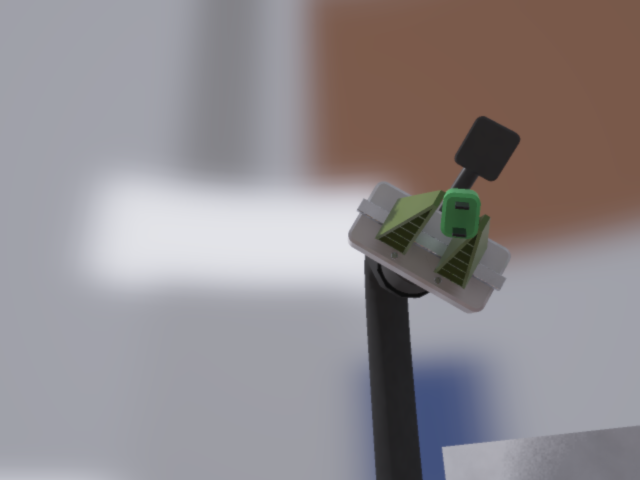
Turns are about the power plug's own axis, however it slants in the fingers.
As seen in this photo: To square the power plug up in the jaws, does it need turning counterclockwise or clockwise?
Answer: clockwise
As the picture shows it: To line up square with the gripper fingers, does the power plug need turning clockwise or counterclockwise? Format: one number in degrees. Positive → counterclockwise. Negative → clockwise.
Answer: -24.7
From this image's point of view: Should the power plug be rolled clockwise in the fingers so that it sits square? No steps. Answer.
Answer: yes
